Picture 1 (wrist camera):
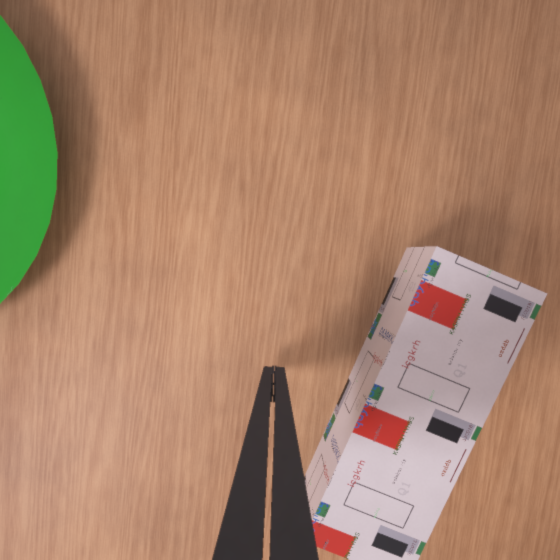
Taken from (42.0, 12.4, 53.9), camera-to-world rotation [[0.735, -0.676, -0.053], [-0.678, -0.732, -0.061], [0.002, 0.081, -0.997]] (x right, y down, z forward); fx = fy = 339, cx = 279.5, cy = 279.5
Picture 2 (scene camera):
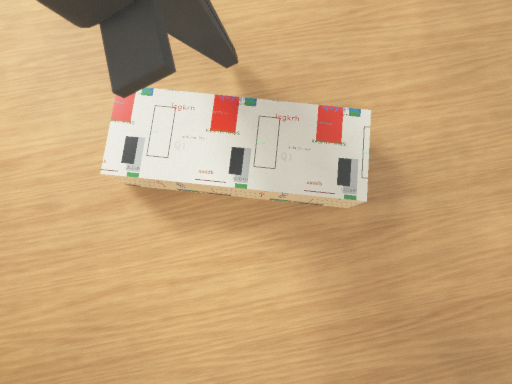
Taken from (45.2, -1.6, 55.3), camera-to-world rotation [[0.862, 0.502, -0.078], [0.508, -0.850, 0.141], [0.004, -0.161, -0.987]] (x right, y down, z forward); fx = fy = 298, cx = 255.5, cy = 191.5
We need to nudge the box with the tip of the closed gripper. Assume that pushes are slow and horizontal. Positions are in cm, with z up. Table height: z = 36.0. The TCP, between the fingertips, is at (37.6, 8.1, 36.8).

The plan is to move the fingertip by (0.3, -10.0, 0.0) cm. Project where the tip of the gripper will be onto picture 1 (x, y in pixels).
(404, 502)

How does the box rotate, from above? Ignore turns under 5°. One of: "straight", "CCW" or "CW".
CCW

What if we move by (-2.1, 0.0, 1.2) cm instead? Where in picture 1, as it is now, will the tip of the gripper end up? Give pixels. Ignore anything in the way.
(242, 409)

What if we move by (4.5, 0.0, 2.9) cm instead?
(350, 326)
